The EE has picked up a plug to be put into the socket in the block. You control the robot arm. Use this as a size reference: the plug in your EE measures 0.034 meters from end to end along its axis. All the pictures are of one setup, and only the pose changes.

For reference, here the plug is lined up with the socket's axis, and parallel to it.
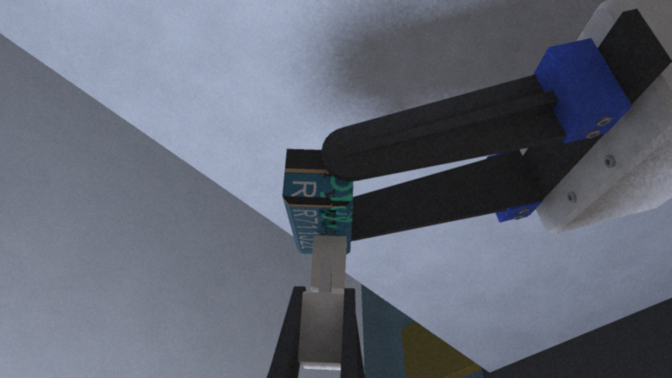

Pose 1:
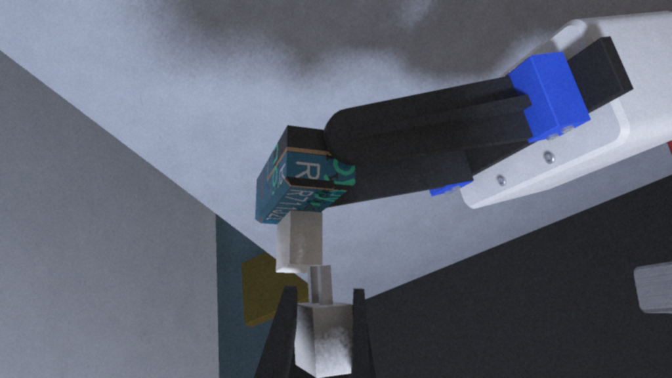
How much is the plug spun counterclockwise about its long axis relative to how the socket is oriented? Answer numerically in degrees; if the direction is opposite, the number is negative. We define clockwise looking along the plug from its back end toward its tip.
-0.6

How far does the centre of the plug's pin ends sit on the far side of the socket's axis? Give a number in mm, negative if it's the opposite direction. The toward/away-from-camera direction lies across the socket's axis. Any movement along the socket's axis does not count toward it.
-2

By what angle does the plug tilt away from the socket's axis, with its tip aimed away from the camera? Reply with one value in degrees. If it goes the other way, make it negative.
-7.9

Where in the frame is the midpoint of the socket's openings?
[319, 198]

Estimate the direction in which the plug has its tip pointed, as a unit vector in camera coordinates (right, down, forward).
[-0.06, -0.99, 0.16]

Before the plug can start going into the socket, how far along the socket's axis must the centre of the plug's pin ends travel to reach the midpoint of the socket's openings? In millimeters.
24 mm

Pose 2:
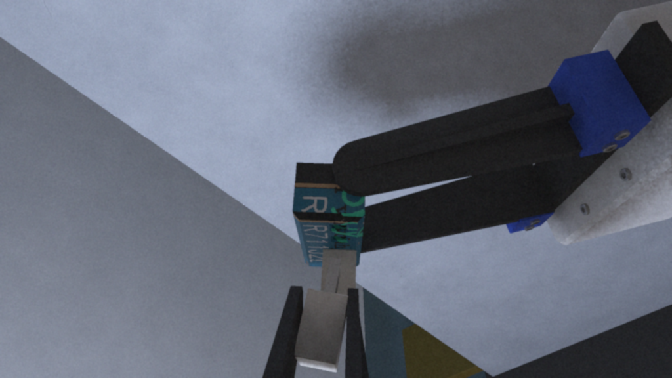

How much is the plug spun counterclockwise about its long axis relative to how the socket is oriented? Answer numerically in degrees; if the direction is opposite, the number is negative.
0.0

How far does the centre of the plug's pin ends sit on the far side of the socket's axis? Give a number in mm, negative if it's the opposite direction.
2

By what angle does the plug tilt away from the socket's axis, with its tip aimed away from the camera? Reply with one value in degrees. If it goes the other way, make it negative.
0.7

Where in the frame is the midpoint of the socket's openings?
[339, 233]

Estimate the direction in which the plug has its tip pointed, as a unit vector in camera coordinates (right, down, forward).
[0.19, -0.89, 0.42]

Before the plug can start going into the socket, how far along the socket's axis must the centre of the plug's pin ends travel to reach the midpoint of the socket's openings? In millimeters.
11 mm

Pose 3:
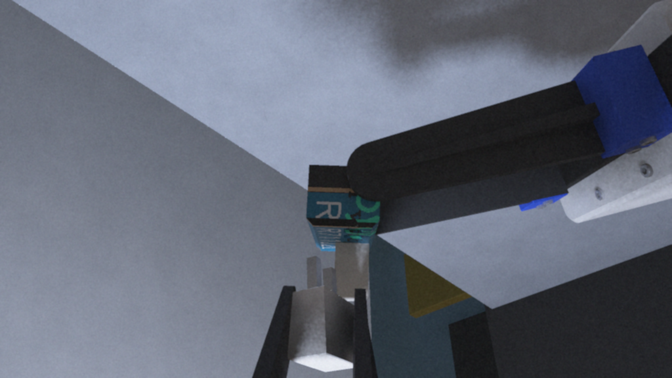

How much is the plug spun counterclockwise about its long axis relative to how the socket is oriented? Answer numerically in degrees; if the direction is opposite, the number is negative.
24.4

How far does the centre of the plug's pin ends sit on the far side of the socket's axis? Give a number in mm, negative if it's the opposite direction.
2

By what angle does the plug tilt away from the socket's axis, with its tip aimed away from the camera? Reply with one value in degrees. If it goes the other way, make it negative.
15.0

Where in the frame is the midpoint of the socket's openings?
[353, 233]

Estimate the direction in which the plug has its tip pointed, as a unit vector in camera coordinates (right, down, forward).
[-0.05, -0.86, 0.50]

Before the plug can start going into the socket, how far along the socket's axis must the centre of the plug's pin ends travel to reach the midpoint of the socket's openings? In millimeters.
11 mm

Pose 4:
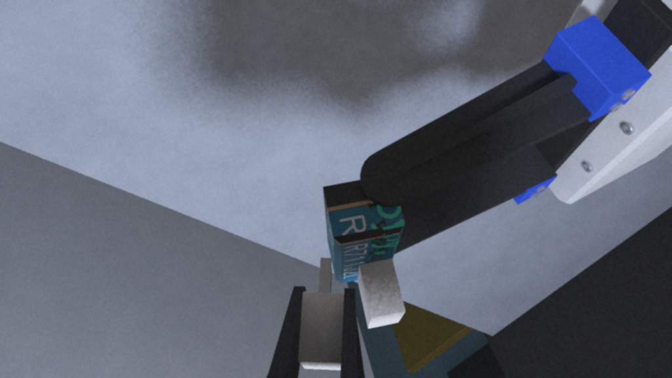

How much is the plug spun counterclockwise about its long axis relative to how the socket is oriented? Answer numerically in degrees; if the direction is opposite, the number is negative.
0.0

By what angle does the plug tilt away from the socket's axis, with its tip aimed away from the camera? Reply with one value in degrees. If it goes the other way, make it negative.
2.0

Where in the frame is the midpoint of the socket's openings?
[378, 247]

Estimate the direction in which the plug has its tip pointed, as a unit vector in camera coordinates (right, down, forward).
[0.04, -0.91, 0.41]

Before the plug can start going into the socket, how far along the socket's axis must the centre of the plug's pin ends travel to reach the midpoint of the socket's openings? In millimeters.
2 mm

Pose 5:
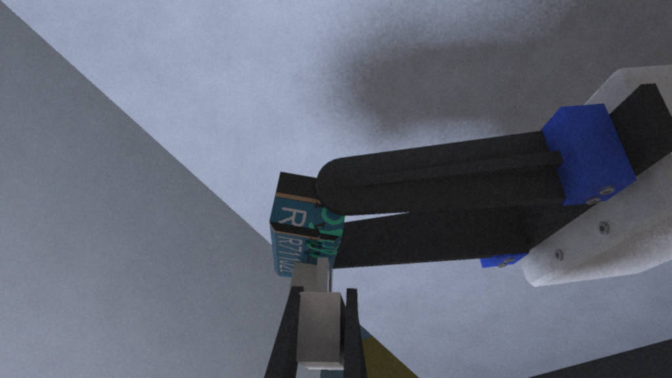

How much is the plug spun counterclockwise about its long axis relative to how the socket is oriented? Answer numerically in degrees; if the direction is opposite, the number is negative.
10.4

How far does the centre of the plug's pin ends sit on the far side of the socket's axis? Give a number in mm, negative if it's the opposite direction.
2

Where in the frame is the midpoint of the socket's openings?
[313, 249]

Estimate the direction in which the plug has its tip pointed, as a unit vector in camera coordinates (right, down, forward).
[0.02, -0.91, 0.42]

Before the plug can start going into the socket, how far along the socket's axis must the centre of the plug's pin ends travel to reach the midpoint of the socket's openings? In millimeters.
4 mm

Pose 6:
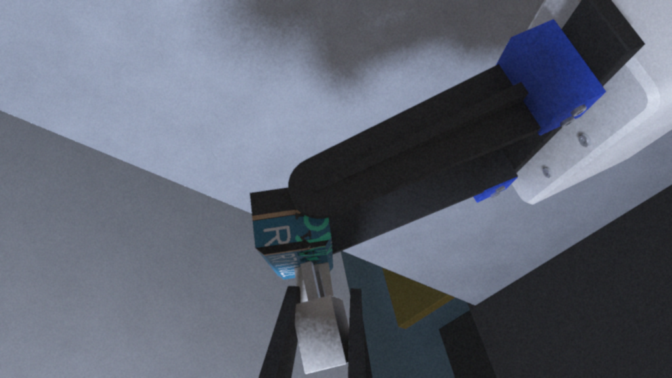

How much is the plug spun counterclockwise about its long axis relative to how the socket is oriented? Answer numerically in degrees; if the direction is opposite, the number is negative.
9.3

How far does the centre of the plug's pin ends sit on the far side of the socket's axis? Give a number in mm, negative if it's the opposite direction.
4

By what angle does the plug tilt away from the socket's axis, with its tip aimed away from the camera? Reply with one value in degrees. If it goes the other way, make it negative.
-0.5

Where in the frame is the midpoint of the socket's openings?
[308, 255]

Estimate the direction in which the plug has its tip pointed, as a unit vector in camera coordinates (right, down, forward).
[-0.23, -0.93, 0.29]

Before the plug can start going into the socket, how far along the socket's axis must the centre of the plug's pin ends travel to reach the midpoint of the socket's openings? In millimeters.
3 mm

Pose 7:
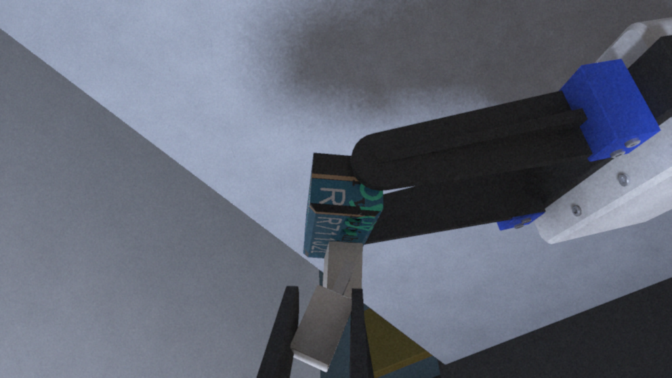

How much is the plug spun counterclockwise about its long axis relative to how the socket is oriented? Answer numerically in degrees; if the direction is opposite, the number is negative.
3.2

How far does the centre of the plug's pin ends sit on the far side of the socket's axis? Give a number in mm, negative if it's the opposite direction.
4

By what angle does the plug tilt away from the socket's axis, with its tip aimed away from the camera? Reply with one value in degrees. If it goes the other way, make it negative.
3.0

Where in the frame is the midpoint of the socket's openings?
[351, 227]

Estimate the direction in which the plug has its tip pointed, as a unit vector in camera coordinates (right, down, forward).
[0.39, -0.83, 0.40]

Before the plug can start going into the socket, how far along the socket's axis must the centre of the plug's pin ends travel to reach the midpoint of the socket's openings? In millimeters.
13 mm
